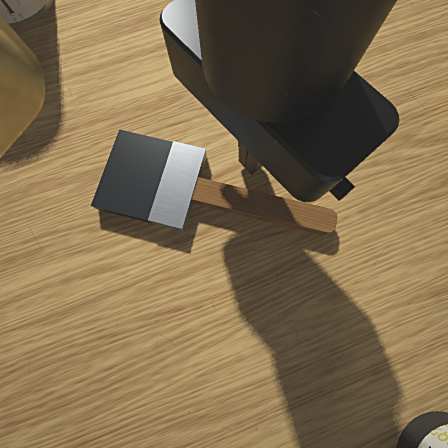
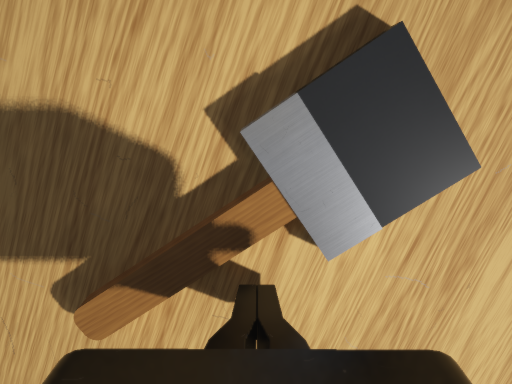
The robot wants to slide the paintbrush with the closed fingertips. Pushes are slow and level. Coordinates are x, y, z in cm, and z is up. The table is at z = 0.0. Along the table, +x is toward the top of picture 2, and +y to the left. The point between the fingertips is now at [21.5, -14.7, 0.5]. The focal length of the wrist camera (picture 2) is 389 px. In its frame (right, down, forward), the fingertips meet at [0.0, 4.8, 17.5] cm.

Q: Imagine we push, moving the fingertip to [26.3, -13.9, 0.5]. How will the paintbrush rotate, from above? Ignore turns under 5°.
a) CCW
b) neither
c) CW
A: c

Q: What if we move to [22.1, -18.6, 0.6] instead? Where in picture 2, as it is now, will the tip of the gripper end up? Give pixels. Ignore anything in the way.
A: [345, 288]

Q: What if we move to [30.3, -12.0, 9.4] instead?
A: [101, 105]
